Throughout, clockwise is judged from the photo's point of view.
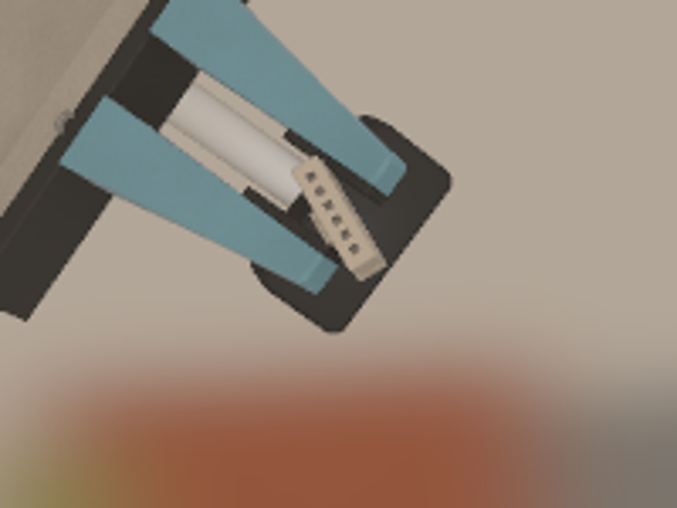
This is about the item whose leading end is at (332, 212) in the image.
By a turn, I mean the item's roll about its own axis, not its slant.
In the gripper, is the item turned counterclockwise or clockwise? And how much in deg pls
23° clockwise
